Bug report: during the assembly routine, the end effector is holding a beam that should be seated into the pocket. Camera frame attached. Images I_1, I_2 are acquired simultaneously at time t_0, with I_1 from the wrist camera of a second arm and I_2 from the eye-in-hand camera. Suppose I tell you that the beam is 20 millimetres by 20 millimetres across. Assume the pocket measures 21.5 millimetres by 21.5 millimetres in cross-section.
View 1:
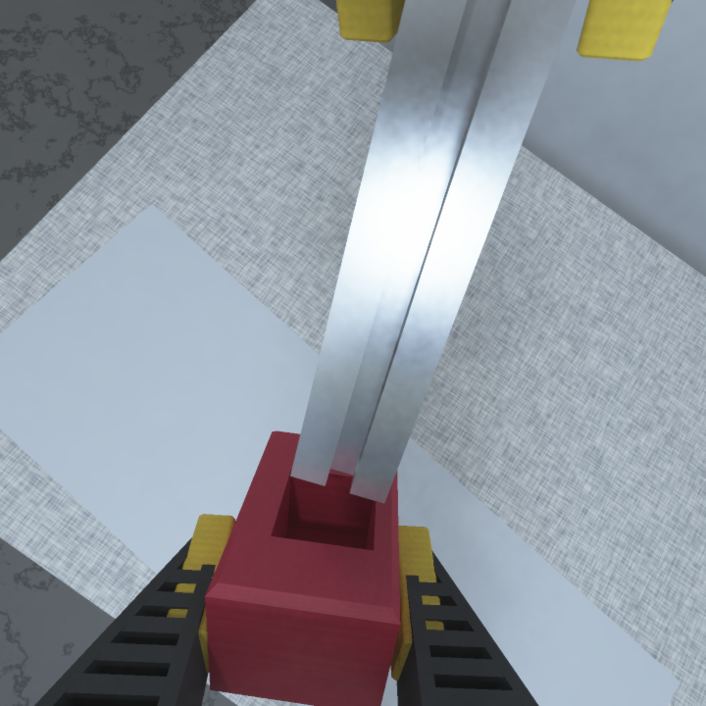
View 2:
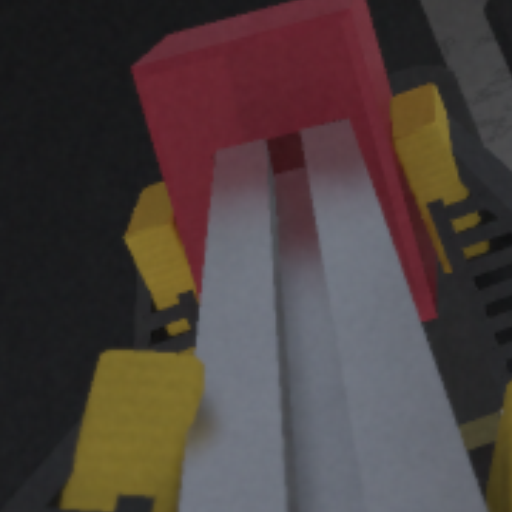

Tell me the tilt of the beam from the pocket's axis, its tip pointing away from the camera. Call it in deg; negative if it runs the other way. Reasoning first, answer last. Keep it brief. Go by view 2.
Tip at (297, 199)
50 mm back along its center line: (313, 321)
If it were straight, that would be at (251, 332)
The difference has a component of 28.0 px closer to the camera
At about 8.8 px/mm, that's 28.0 / 8.8 = 3.2 mm
Its rear end leans asin(3.2 / 50) = 4° that way, so its tip points farther from the camera
=> 4

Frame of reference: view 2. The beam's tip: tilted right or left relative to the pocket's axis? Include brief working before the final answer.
Tip at (297, 199)
50 mm back along its center line: (313, 321)
If it were straight, that would be at (251, 332)
The difference has a component of 55.4 px right
At about 9.0 px/mm, that's 55.4 / 9.0 = 6.2 mm
Its rear end leans asin(6.2 / 50) = 7° that way, so its tip points left
=> left

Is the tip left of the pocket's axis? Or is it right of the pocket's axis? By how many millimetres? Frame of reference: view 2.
0.0 mm

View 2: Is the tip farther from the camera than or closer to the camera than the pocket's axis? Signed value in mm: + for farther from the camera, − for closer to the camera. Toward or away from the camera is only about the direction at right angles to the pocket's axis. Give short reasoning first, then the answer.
View 2: tip at (297, 199), pocket at (295, 201)
View 1: tip at (344, 458), pocket at (328, 505)
Let g be the gap along the axis, d the offset away from view 2's camera, and s the offset to the right in view 2
s ≈ 0.0 mm
In view 2 it looks -0.4 mm out along the axis: 0.31 g + 0.95 d = -0.4
In view 1 it looks 10.2 mm out along the axis: 0.72 g - 0.56 d - 0.42 s = 10.2
Solving: g = 11.0 mm, d = -4.0 mm
=> -4.0

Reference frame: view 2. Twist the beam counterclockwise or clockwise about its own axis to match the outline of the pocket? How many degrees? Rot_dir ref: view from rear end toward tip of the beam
3 degrees counterclockwise

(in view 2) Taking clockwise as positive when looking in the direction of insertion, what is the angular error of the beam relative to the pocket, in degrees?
3°
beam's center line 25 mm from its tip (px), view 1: (374, 363)
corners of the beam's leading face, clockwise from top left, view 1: (311, 421), (390, 444), (384, 503), (290, 476)
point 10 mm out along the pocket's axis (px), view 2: (289, 221)
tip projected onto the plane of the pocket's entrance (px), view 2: (304, 177)
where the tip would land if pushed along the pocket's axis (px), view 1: (340, 496)
